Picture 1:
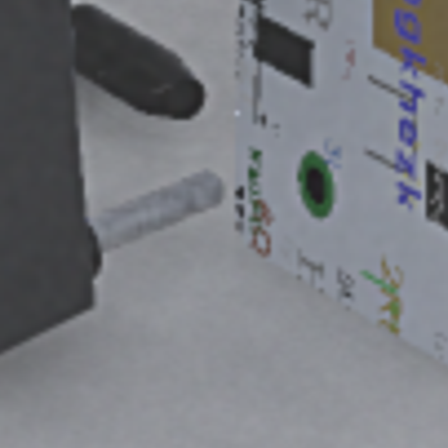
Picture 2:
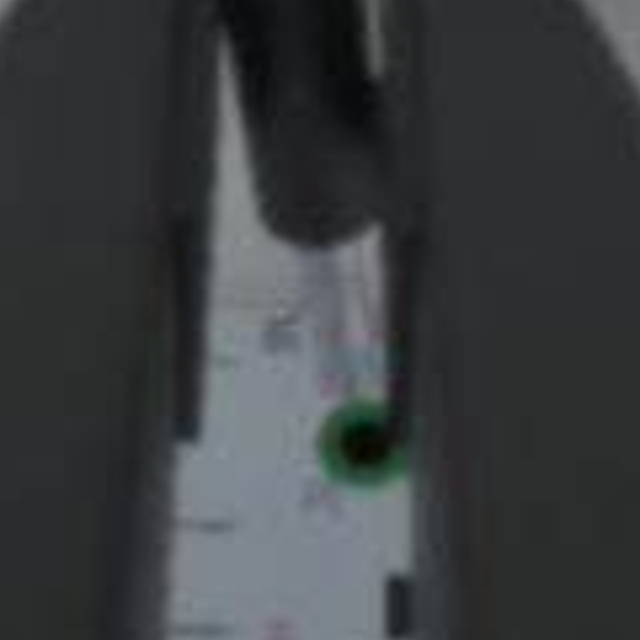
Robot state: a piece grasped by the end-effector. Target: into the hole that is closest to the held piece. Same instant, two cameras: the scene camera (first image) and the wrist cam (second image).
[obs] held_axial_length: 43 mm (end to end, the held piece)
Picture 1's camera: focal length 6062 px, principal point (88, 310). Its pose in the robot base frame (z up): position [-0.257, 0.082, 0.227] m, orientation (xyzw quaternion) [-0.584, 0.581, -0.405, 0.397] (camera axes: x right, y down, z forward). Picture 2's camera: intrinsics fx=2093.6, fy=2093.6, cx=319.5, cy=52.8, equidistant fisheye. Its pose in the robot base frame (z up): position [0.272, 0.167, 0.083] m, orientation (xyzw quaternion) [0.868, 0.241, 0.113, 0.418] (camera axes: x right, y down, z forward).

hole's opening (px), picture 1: (316, 185)
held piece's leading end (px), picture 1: (215, 185)
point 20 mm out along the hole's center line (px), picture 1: (152, 216)
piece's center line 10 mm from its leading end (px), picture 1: (139, 217)
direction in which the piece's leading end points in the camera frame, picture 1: [0.79, -0.34, 0.51]
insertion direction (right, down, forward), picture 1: [0.87, -0.17, 0.47]
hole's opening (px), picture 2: (365, 444)
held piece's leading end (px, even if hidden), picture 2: (349, 385)
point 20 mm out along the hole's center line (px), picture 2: (376, 297)
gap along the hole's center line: 13.4 mm
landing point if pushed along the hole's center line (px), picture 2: (343, 477)
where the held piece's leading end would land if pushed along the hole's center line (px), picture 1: (325, 165)

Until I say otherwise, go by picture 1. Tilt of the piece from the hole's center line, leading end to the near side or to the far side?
far side

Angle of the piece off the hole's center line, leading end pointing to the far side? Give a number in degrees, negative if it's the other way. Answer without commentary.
+3

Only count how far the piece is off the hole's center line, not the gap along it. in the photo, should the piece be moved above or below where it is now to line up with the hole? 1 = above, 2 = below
2

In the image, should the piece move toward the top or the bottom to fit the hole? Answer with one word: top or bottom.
bottom

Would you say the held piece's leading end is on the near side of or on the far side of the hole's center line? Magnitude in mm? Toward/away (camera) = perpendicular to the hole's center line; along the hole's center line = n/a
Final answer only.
2.5 mm to the near side

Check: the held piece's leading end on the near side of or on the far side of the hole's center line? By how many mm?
2.5 mm to the near side

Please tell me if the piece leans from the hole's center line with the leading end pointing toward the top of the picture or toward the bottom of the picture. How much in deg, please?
10° up

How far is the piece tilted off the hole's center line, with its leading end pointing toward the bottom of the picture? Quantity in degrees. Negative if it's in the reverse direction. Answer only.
-10
